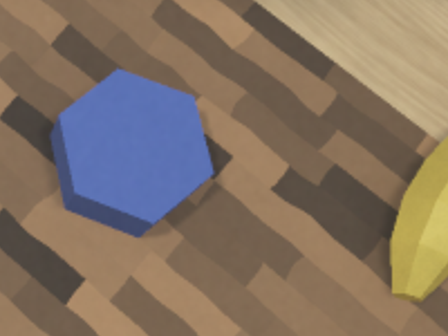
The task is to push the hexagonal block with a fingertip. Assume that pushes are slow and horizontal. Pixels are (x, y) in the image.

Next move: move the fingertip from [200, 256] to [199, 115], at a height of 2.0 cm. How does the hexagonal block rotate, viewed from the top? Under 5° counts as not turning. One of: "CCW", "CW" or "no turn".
CCW
